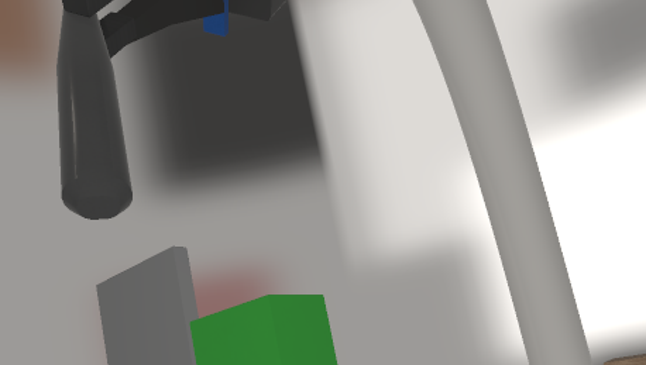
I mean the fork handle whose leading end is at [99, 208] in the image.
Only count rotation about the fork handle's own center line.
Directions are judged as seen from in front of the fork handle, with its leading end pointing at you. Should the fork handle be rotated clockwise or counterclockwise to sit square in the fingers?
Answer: Counterclockwise

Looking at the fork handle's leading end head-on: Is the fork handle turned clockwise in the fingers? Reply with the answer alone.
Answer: Yes

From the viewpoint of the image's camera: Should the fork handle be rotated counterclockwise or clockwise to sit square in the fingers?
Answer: Counterclockwise
